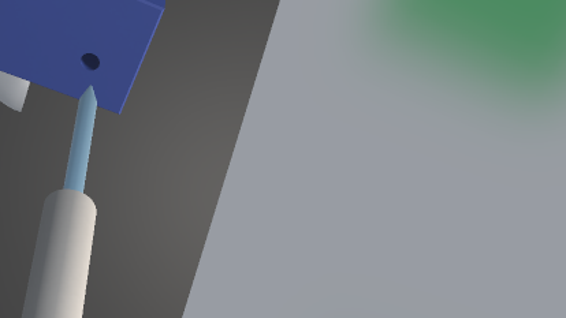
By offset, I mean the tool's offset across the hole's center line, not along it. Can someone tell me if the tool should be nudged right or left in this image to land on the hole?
It should be nudged left.

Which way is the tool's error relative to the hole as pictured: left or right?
Right

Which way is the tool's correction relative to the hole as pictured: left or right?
Left
